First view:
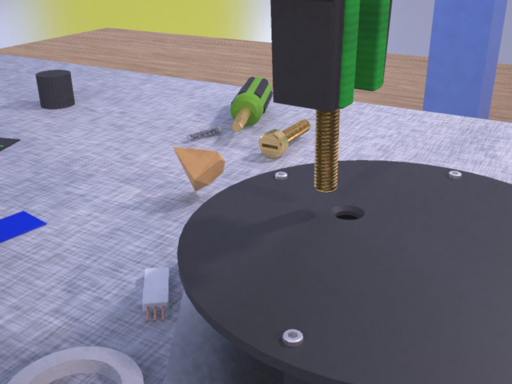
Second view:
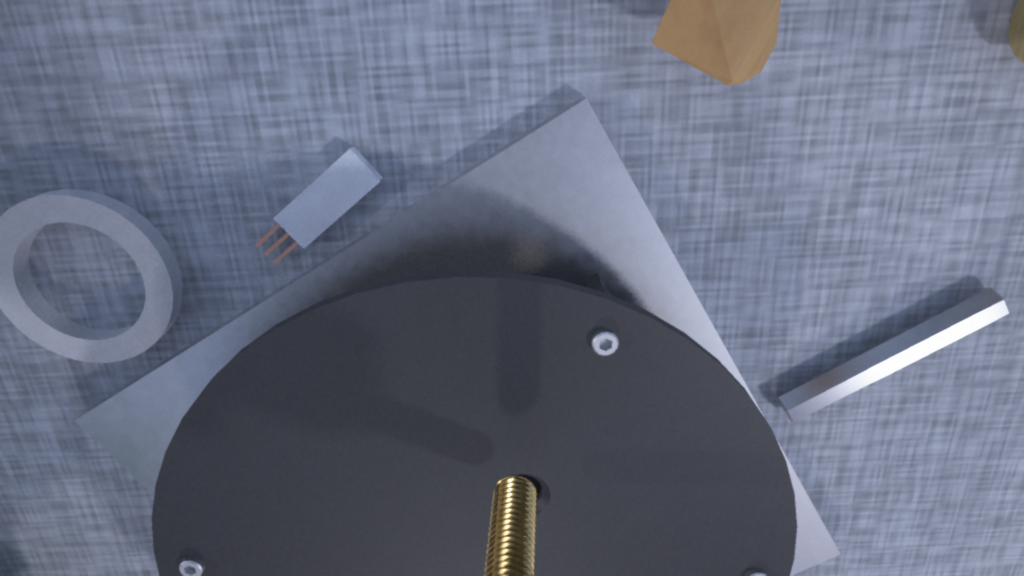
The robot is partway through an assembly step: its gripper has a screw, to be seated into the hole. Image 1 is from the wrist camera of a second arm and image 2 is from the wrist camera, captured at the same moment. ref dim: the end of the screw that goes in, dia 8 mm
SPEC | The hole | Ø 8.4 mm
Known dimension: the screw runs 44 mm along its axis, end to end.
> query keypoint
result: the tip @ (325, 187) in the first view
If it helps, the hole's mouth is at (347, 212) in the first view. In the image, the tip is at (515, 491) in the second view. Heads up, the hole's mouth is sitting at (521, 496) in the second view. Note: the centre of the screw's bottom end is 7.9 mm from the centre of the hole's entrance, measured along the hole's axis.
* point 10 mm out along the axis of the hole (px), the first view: (349, 185)
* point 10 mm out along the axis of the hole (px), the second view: (523, 532)
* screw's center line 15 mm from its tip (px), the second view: (510, 554)
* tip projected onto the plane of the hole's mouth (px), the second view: (514, 464)
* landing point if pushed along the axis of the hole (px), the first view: (324, 208)
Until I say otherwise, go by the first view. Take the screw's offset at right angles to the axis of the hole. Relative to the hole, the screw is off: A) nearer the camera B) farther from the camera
B
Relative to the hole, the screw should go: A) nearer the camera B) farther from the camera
A
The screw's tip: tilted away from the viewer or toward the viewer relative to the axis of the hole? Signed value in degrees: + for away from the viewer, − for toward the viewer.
4
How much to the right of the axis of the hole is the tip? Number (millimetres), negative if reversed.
-7.9
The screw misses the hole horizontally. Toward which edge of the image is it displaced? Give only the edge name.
left
